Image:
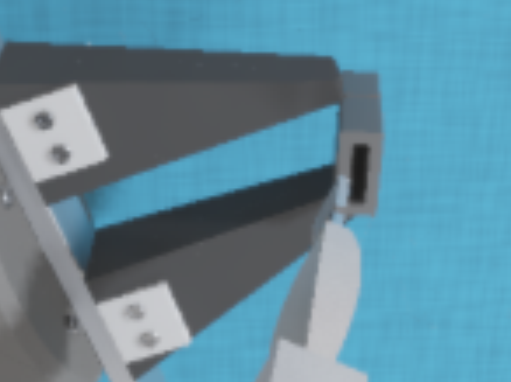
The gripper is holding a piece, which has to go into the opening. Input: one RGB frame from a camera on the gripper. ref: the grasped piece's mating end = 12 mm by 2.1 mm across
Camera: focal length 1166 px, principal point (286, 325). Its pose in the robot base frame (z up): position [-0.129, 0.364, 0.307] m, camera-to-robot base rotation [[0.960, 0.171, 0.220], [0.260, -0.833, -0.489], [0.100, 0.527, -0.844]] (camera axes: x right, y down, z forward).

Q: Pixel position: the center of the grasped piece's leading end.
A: (332, 198)
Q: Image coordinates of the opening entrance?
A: (358, 174)
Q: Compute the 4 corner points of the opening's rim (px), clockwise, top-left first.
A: (354, 145), (368, 146), (362, 202), (349, 201)
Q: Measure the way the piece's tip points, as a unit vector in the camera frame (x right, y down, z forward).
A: [0.11, -0.61, 0.79]
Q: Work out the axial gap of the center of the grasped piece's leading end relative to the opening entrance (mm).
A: 7.4 mm
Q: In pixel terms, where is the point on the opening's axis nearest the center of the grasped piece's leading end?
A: (359, 190)
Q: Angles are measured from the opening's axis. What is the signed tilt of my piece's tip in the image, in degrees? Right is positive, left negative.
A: 5°
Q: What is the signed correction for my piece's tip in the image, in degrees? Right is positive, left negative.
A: -5°
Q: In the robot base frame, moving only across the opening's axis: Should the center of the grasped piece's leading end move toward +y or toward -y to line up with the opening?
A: +y
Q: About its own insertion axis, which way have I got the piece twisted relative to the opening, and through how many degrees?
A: Clockwise, through 22 degrees.
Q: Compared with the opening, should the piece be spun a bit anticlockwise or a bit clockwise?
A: anticlockwise
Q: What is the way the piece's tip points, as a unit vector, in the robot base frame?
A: [0.18, 0.15, -0.97]
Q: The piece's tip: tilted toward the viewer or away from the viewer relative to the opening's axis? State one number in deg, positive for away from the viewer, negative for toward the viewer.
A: -5
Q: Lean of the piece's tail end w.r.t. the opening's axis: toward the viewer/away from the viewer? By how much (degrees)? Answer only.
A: Away, 5°
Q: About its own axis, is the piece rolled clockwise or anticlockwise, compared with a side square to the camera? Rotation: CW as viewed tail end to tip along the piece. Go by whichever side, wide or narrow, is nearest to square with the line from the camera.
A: Clockwise
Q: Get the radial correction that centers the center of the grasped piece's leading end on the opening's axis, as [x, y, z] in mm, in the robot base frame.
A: [4.6, 3.2, 0.8]
